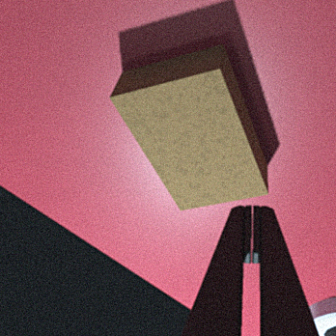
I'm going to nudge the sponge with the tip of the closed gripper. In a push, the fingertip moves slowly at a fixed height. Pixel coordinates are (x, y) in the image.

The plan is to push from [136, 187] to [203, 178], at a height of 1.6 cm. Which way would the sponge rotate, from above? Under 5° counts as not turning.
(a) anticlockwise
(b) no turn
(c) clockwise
a
